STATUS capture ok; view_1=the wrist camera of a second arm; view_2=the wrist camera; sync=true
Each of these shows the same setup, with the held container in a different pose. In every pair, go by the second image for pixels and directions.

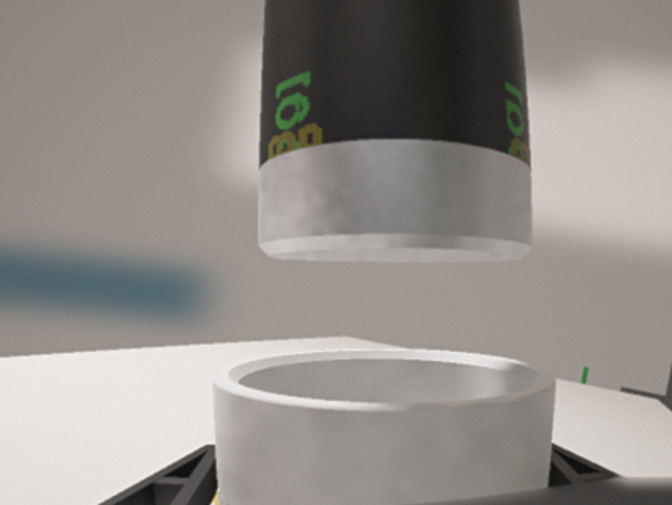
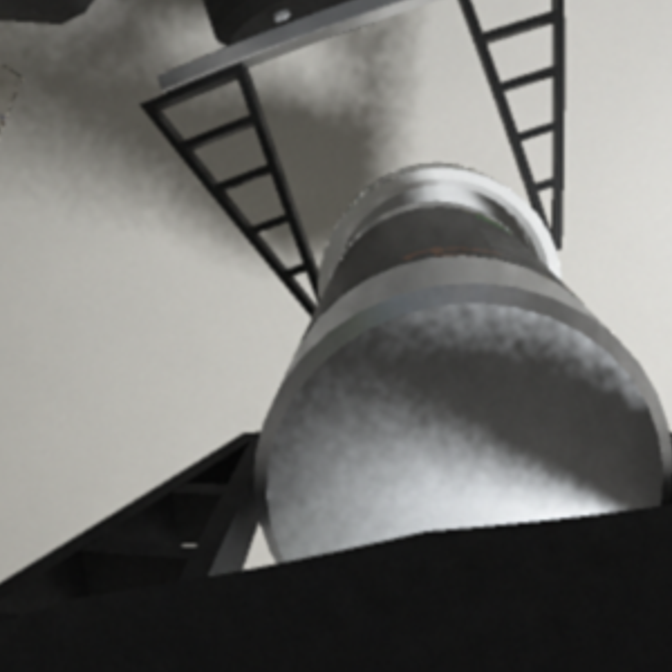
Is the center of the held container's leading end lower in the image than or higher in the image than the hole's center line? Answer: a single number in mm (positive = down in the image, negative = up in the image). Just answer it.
-1
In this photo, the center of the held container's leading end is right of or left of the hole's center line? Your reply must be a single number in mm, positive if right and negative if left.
-2
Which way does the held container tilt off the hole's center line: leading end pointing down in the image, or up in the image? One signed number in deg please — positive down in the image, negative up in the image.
0
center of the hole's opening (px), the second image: [440, 290]
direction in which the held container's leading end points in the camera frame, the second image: [0.00, -0.22, 0.98]
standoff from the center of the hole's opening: 23 mm

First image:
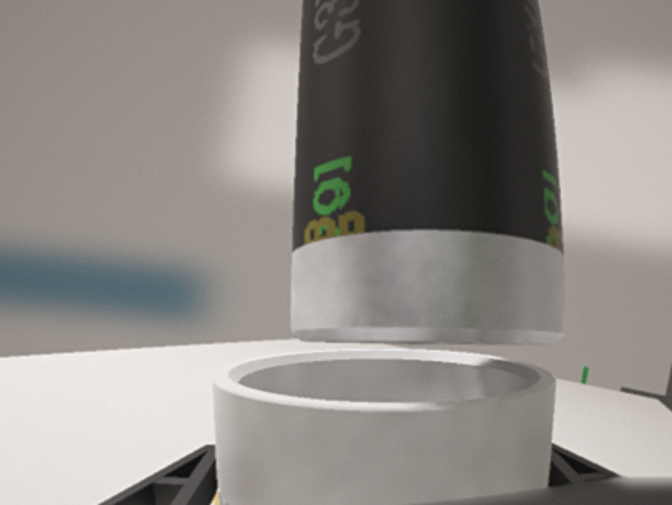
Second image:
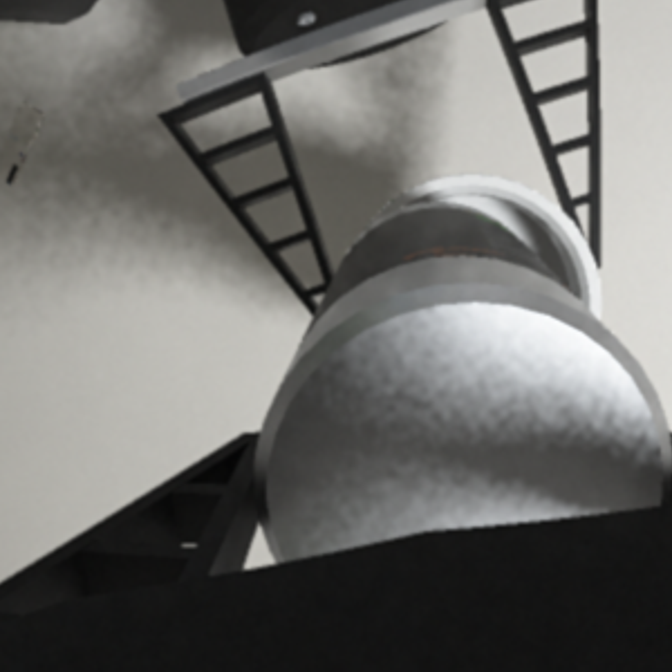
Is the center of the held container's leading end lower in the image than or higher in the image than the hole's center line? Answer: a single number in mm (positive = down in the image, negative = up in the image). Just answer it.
0
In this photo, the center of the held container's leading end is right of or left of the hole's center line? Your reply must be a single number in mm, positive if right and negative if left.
-9
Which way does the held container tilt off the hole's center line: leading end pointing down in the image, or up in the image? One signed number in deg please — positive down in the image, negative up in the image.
-7
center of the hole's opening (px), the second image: [471, 306]
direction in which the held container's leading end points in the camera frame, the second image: [0.00, -0.21, 0.98]
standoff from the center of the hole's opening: 6 mm

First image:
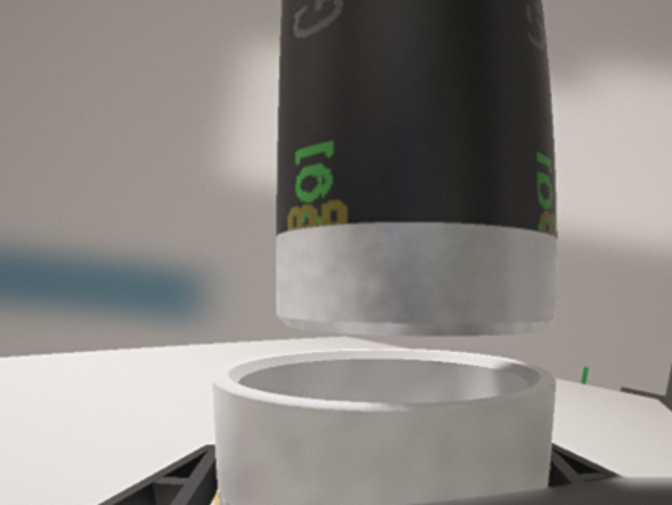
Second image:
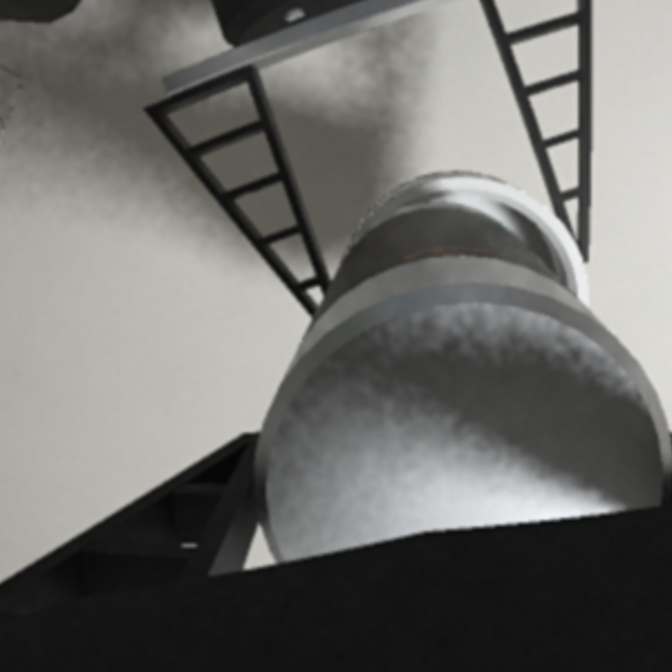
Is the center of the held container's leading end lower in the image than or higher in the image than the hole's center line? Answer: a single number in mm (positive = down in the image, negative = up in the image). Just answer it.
-2
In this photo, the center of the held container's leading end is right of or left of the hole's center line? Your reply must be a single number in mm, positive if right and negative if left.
-7
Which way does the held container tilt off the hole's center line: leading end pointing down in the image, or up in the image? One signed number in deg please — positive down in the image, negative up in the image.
0
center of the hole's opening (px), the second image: [462, 306]
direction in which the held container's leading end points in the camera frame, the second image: [0.00, -0.21, 0.98]
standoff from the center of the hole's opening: 10 mm

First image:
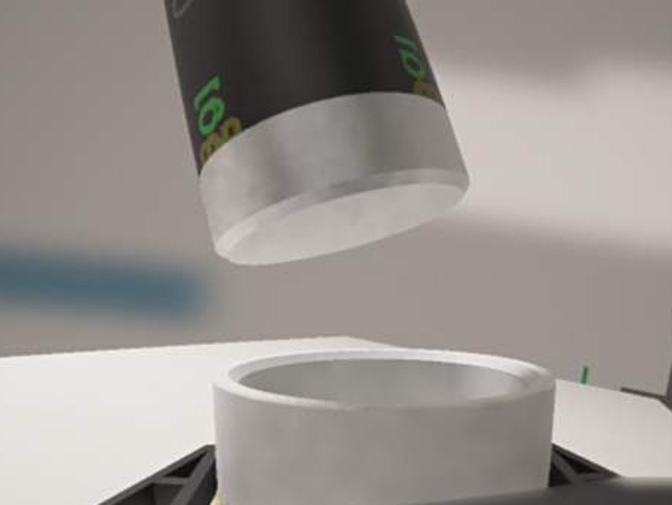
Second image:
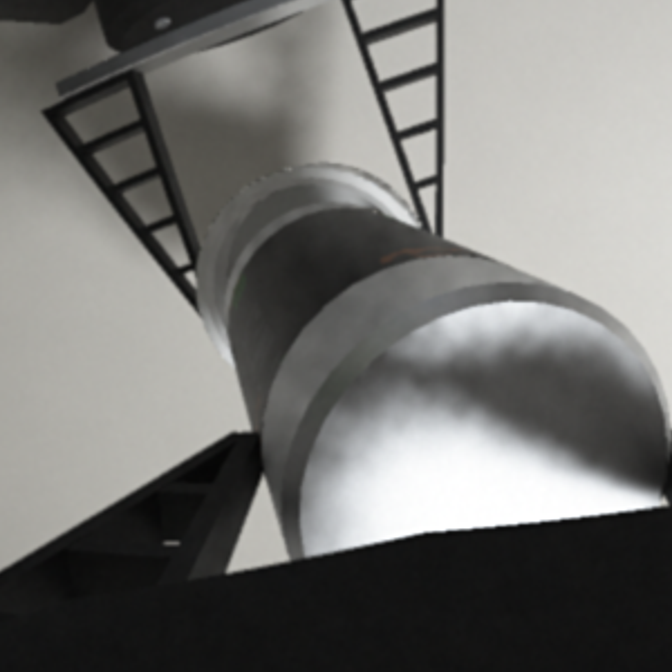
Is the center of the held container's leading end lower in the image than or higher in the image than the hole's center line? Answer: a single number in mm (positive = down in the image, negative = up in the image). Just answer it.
0
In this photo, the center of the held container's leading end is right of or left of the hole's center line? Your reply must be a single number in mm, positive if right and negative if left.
+8
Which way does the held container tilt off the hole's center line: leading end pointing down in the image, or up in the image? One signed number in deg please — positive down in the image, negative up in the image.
0
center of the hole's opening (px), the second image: [312, 288]
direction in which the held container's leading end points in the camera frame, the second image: [-0.27, -0.21, 0.94]
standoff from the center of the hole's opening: 29 mm

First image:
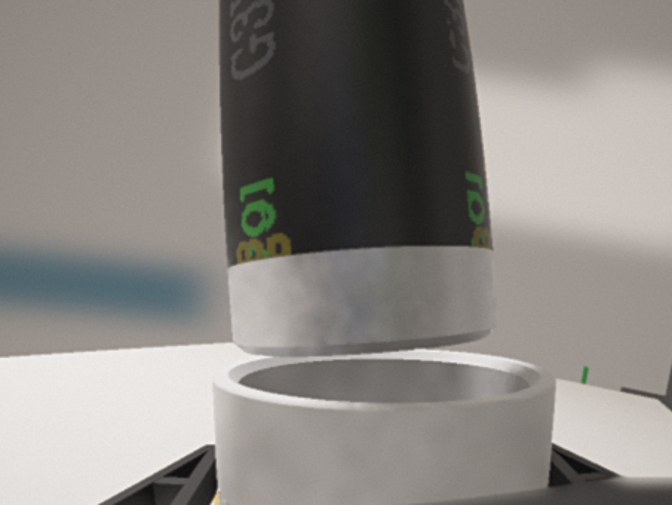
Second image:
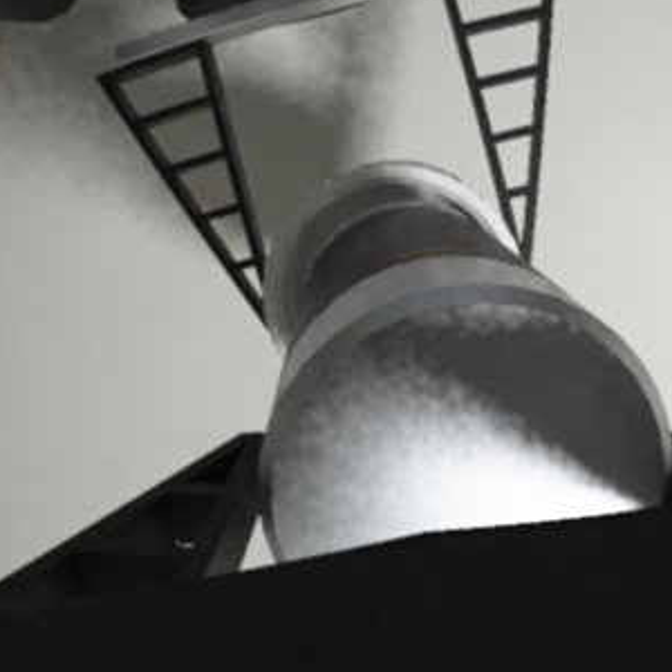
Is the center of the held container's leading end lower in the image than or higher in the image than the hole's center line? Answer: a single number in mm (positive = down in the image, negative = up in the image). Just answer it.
+1
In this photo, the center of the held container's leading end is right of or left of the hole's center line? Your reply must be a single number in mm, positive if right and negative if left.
+4
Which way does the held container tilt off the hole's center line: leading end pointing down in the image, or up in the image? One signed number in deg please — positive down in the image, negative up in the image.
0
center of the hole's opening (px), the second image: [393, 297]
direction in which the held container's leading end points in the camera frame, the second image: [-0.07, -0.22, 0.97]
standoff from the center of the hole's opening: 6 mm
